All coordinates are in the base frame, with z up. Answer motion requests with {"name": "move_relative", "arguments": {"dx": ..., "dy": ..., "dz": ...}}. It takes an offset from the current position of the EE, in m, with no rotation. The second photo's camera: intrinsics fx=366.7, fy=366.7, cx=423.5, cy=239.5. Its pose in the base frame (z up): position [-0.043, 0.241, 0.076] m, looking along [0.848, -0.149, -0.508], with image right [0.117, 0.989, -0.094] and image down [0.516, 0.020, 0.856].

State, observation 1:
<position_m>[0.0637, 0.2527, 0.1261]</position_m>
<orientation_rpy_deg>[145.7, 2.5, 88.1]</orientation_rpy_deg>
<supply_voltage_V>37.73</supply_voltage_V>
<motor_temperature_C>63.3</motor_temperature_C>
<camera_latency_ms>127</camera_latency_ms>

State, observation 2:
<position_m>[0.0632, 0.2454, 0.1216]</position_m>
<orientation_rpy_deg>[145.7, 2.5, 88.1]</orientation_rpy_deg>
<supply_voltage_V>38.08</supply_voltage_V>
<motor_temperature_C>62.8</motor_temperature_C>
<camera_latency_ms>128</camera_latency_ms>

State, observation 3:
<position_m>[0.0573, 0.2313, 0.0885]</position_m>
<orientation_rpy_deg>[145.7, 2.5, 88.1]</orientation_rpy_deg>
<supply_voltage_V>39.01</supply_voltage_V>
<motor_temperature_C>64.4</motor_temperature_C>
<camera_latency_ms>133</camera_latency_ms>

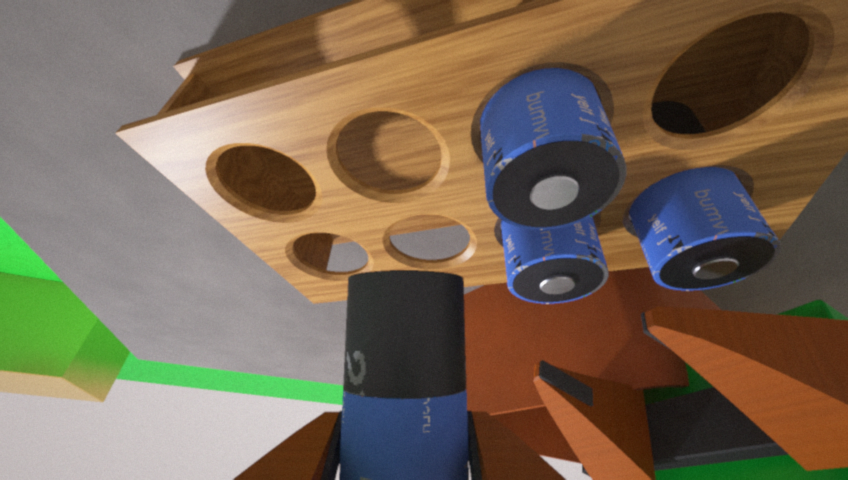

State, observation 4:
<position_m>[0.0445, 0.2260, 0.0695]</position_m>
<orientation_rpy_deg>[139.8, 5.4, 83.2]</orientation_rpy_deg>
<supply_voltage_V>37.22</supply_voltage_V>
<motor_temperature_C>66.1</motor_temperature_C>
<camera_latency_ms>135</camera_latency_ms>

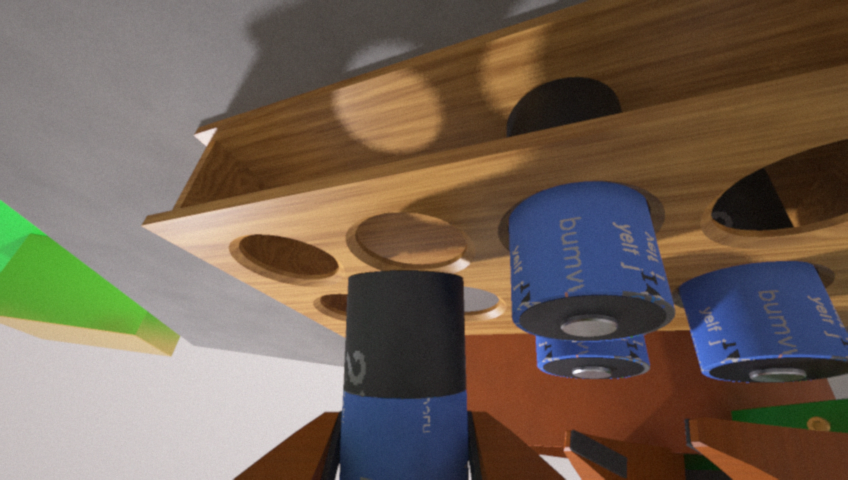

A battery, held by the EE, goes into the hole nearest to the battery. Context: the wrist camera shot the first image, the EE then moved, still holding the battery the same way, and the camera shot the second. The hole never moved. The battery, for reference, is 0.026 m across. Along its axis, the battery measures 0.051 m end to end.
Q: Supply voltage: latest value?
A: 37.22 V
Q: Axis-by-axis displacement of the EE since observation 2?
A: [-0.0187, -0.0194, -0.0521]
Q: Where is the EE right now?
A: [0.0445, 0.2260, 0.0695]
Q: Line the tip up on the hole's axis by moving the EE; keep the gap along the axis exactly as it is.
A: {"name": "move_relative", "arguments": {"dx": 0.0000, "dy": 0.0001, "dz": 0.0000}}
